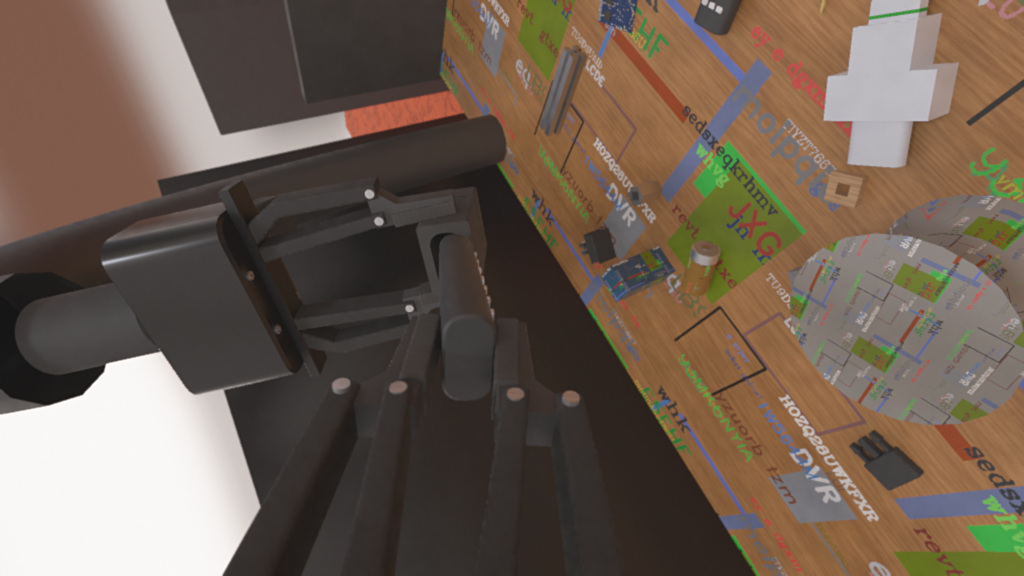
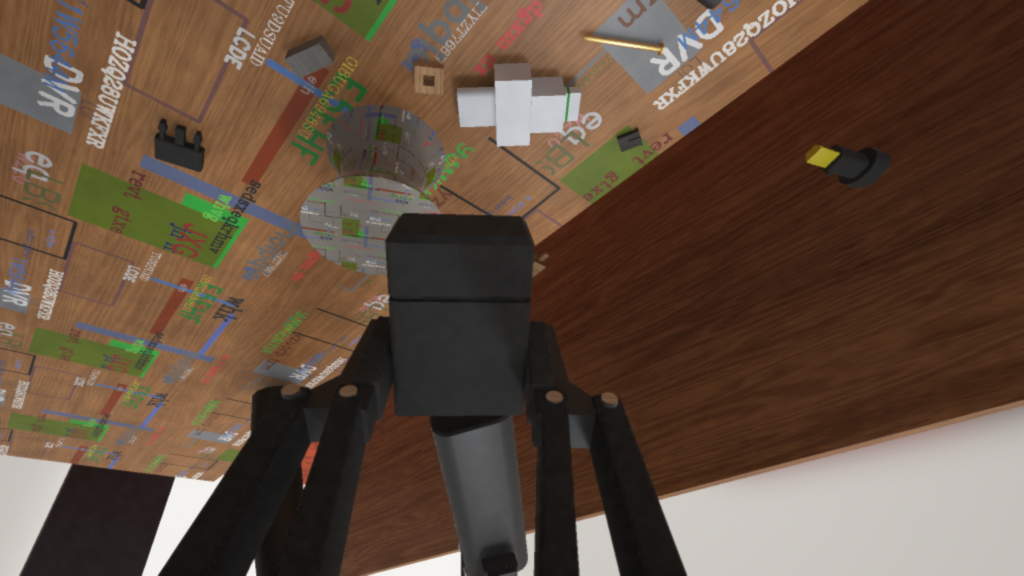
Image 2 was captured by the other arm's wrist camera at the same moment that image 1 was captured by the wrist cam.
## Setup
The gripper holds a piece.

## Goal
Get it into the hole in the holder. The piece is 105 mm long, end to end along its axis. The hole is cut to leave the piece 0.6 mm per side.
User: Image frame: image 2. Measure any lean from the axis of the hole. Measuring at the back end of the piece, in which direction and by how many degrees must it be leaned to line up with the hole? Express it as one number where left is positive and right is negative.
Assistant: +8°
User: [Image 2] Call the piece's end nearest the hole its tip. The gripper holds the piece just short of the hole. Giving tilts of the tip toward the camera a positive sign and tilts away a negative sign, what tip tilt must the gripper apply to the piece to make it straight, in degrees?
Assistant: -10°
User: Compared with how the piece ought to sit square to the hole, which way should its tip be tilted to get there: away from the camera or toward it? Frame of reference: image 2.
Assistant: Away from the camera
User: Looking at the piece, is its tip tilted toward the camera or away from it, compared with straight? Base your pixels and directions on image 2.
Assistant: toward
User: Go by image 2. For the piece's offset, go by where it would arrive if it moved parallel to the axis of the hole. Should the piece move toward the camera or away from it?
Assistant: toward
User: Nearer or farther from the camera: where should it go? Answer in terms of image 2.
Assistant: nearer
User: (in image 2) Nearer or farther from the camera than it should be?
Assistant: farther
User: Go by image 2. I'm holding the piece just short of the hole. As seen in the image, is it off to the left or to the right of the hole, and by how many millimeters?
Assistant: To the right, 3.5 mm
